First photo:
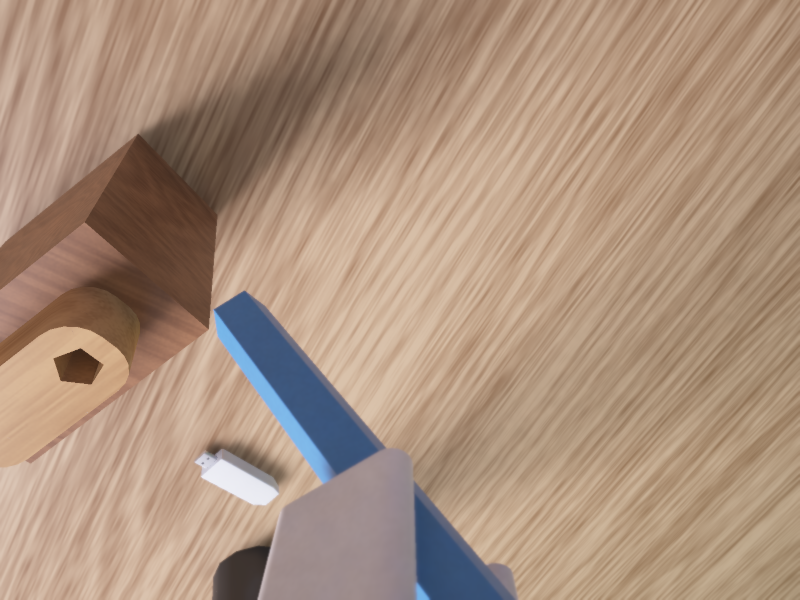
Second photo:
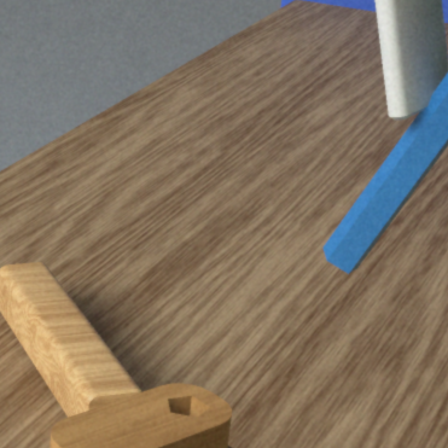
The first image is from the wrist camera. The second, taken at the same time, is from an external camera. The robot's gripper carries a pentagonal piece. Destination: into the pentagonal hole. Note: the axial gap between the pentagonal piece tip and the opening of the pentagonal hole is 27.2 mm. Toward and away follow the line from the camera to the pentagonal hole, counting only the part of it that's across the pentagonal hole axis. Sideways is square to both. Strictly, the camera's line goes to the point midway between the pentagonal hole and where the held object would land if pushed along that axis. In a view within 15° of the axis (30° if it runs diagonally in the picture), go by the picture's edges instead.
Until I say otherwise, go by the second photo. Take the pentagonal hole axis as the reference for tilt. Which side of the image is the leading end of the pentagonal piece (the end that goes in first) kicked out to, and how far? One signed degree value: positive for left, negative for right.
24°
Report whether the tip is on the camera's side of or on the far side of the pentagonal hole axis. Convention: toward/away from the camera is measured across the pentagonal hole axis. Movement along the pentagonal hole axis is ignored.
Far side
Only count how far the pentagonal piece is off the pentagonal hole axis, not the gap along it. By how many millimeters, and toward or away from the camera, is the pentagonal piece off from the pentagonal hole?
32.9 mm away from the camera.
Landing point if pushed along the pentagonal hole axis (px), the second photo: [324, 360]
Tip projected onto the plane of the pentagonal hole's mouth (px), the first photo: [237, 250]
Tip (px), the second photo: [339, 260]
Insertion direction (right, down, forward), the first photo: [-0.24, -0.49, 0.84]
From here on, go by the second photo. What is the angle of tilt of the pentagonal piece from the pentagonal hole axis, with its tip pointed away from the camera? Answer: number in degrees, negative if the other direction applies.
3
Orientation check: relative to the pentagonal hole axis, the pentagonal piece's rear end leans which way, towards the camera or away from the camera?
Towards
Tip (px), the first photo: [238, 315]
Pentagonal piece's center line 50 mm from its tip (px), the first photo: [413, 538]
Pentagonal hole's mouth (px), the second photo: [187, 406]
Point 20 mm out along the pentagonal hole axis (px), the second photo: [195, 329]
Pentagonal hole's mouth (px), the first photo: [78, 367]
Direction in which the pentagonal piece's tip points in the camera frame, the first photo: [-0.60, -0.52, 0.61]
